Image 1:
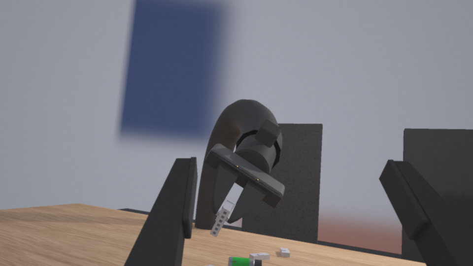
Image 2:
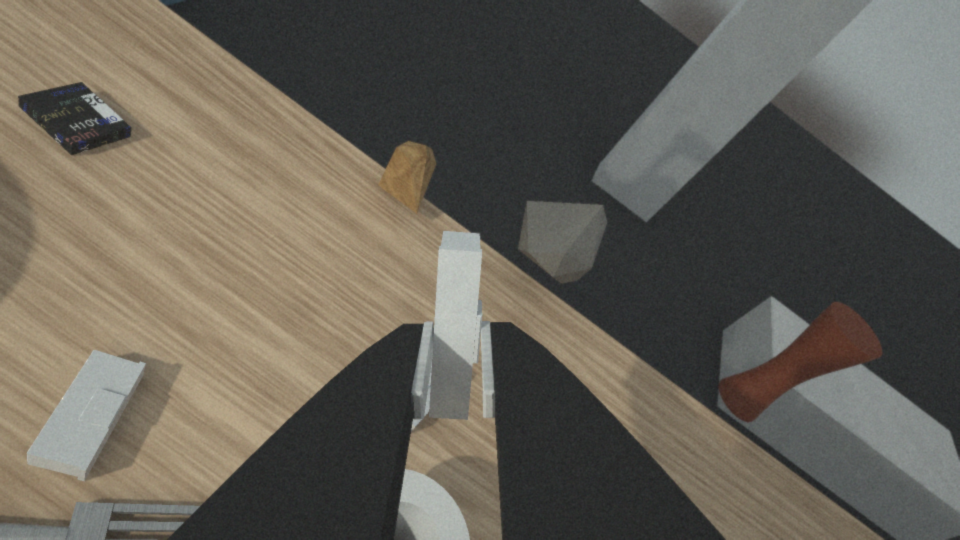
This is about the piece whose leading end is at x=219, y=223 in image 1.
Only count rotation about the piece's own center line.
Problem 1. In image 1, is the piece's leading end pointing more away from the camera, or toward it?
Toward

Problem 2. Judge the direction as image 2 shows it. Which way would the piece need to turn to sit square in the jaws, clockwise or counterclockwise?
Counterclockwise

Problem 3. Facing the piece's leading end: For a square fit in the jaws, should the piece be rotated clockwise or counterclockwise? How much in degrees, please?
5° clockwise
